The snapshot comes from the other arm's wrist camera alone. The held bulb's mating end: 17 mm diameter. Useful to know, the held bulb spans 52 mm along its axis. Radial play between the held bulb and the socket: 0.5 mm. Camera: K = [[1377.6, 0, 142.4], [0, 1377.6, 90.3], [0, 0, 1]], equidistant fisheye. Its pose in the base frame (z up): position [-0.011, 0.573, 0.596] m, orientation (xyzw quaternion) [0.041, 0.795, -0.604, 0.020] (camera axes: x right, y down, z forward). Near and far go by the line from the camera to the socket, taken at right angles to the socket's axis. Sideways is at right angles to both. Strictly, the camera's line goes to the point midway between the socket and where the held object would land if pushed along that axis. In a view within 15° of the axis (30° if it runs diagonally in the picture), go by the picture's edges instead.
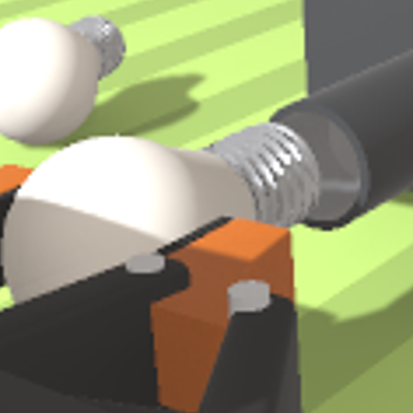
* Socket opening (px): (312, 166)
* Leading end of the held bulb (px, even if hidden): (279, 172)
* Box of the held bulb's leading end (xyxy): [240, 124, 319, 219]
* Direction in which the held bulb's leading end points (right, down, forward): [0.67, -0.25, 0.70]
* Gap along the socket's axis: 6.0 mm
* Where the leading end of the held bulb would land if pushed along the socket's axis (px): (302, 161)
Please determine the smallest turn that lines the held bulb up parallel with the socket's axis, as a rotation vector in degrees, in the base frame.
[0, 0, 0]
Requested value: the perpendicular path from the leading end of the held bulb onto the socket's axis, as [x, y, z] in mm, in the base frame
[-1.5, 1.5, -0.6]
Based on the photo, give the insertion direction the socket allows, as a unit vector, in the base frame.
[-0.70, -0.71, 0.00]
